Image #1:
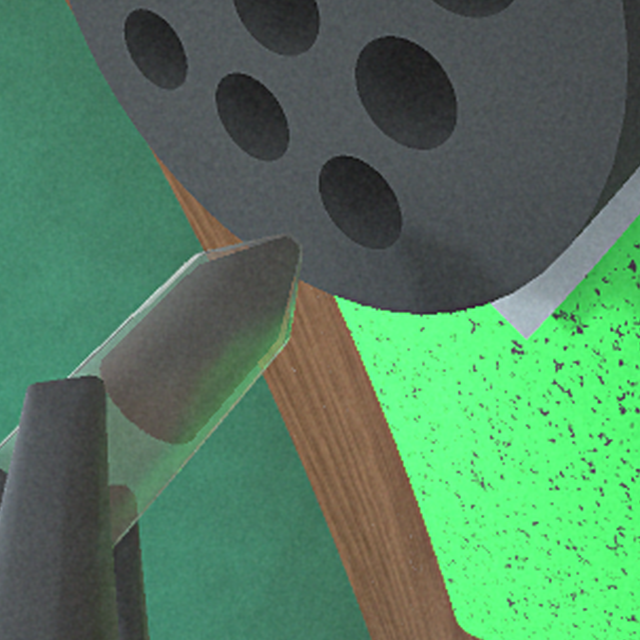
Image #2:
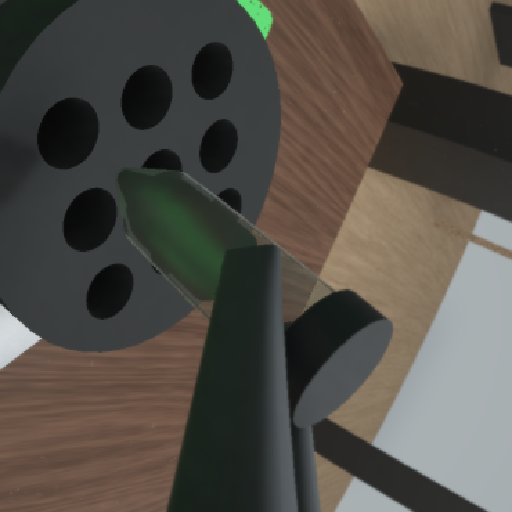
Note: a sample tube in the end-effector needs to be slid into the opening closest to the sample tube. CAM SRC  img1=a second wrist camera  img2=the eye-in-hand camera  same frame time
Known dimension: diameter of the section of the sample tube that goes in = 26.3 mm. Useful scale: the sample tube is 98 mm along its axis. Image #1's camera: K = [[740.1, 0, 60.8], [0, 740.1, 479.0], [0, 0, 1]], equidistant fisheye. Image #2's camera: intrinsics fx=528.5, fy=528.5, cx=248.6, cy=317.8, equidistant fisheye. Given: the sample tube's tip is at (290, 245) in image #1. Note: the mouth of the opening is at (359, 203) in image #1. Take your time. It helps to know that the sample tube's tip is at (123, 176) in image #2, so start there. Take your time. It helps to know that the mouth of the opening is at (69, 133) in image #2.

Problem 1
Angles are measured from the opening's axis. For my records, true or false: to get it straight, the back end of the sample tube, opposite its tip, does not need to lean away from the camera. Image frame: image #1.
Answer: False
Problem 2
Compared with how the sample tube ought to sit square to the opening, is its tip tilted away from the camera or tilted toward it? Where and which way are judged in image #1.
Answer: Away from the camera
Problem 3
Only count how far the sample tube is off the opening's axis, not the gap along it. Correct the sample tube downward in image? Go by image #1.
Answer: Yes
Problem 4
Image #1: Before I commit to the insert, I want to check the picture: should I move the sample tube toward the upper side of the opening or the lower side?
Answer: Move it toward the lower side in the picture.
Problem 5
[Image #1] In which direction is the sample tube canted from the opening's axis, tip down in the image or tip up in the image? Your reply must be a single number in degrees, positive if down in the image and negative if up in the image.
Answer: -8
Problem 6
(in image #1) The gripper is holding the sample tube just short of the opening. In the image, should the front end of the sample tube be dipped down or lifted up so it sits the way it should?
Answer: down
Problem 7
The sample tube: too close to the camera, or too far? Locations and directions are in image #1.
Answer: Too close
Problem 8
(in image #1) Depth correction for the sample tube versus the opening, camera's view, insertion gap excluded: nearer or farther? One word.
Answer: farther
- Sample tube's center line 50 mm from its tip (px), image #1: (160, 385)
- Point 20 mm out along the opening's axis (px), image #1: (309, 239)
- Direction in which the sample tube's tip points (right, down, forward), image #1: [0.65, -0.69, 0.33]
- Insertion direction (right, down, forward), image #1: [0.78, -0.60, 0.17]
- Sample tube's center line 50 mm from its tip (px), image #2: (215, 257)
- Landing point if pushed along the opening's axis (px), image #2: (70, 155)
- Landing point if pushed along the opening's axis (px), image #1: (372, 186)
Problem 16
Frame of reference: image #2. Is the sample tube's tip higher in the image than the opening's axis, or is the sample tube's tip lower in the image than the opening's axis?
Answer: Lower
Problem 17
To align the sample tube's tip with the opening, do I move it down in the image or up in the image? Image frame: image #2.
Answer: Up
